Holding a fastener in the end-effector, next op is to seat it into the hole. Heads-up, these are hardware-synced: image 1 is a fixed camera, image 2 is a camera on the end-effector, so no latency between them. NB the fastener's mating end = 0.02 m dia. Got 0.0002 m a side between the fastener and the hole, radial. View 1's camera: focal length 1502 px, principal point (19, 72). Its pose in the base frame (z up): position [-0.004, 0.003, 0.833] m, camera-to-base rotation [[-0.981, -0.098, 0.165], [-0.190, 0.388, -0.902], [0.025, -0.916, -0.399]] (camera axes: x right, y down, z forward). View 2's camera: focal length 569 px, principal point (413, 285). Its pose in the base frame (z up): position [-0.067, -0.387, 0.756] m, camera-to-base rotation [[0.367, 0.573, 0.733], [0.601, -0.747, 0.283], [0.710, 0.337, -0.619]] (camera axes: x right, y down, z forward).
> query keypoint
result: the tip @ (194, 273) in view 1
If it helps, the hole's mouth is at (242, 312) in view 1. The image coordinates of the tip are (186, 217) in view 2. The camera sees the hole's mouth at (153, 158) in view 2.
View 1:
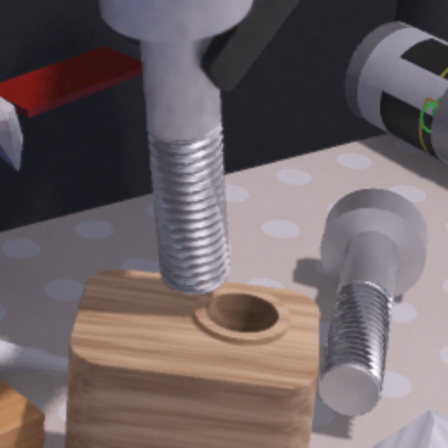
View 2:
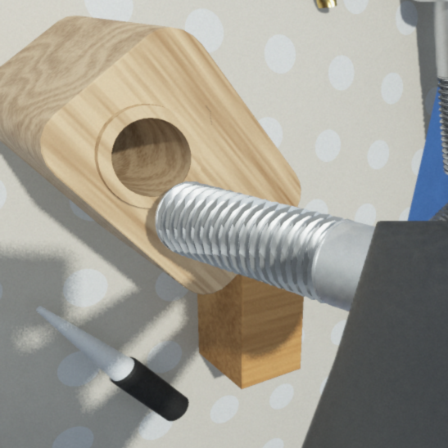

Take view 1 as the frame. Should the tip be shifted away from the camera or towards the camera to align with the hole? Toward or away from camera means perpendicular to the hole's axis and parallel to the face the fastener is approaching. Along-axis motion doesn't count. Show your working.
View 1: tip at (194, 273), hole at (242, 312)
View 2: tip at (186, 217), hole at (153, 158)
Let g be the gap along the axis, d the offset away from view 1's camera, and s the offset to the right in view 1
s ≈ -14.0 mm
In view 1 it looks 9.2 mm out along the axis: 0.85 g + 0.53 d + 0.01 s = 9.2
In view 2 it looks 10.7 mm across the axis (down is positive): 0.94 d - 0.35 s = 10.7
Solving: g = 7.1 mm, d = 6.2 mm
Final answer: towards
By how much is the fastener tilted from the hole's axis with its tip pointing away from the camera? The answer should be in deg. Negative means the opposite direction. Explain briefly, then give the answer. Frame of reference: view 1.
If it were straight, the fastener would be seen about 59° from end-on
It's seen about 49° from end-on
Its back end leans 59 - 49 = 10° towards the camera, so its tip points away from the camera
Final answer: +10
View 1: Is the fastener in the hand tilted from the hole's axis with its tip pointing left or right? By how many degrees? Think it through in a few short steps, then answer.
Tip at (194, 273)
50 mm back along its center line: (184, 128)
If it were straight, that would be at (208, 112)
The difference has a component of 21.2 px left
At about 3.78 px/mm, that's 21.2 / 3.78 = 5.6 mm
Its back end leans asin(5.6 / 50) = 6° that way, so its tip points right
Final answer: 6° right
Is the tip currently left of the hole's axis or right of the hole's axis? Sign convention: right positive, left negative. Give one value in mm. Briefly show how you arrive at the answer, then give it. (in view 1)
Tip at (194, 273), hole at (242, 312)
Gap along the axis ≈ 7.2 mm
Pushed straight in, it lands at (193, 295)
Its miss has a component of 50.3 px left
Scale that way ≈ 3.59 px/mm
Offset = 50.3 / 3.59 = 14.0 mm
Final answer: -14.0
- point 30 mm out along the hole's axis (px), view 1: (251, 217)
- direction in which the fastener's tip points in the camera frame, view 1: [0.12, 0.83, 0.54]
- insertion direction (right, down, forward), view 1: [-0.02, 0.92, 0.40]
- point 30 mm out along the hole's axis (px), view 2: (210, 184)
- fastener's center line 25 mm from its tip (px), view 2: (253, 237)
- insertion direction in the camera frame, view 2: [-0.71, -0.34, 0.62]
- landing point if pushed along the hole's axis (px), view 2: (173, 210)
